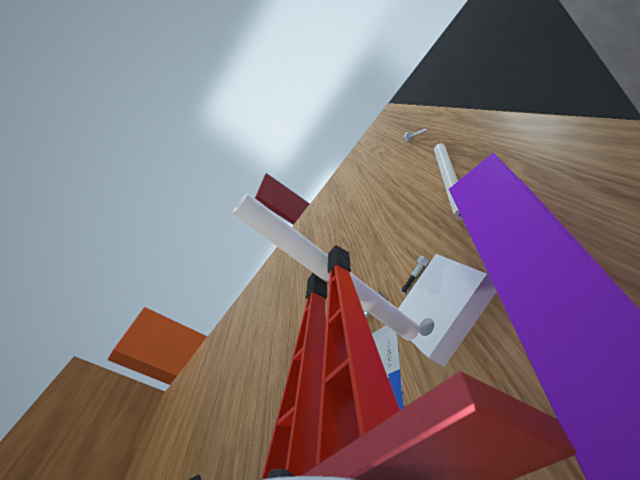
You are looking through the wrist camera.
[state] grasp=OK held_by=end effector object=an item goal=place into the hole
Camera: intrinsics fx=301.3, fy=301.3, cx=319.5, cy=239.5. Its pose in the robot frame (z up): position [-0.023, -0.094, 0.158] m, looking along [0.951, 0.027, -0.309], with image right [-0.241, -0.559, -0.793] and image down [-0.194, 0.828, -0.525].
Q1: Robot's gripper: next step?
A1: Tilt the item's back end 4.1 deg down in the image and 3.0 deg away from the camera, pivoting on its tip. Move the item 7.3 mm up in the image and 12.4 mm away from the camera. Then guide it straight in.

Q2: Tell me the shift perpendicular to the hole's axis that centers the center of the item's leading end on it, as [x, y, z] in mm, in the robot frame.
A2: [13.1, -5.9, 0.0]

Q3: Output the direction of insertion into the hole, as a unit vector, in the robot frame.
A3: [0.00, 0.00, -1.00]

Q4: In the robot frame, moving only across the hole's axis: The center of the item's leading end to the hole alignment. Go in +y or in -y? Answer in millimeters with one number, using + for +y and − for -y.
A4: -5.9
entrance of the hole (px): (426, 326)
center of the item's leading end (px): (410, 331)
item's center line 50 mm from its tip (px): (351, 286)
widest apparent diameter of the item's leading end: 20 px
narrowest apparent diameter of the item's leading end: 15 px

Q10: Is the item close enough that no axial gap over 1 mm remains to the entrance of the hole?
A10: no
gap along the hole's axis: 19.3 mm
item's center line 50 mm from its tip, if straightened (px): (345, 290)
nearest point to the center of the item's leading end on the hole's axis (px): (405, 313)
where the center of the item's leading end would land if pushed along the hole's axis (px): (433, 345)
